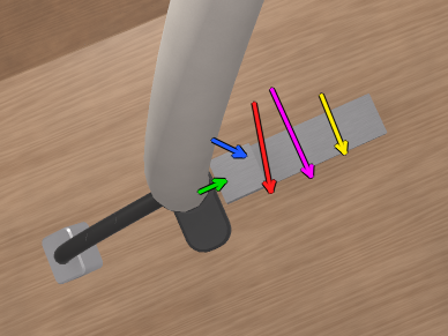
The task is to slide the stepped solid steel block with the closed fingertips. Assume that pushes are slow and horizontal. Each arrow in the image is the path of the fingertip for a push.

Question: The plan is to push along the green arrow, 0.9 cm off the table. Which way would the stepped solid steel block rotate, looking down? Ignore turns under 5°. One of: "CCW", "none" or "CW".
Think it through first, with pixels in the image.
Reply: The push goes from (199, 191) to (224, 181).
In the image, it goes mostly right.
The center of mass is at (277, 157).
The push's line passes through the center of mass.
Pushing right, through the center of mass, slides it with almost no turn.
Answer: none
